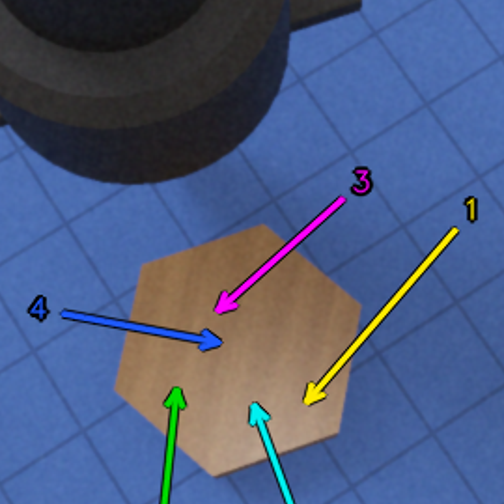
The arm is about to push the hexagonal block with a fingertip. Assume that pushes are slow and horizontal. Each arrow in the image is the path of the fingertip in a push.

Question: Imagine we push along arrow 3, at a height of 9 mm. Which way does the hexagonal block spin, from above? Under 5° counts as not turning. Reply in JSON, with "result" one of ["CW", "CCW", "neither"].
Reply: {"result": "CCW"}
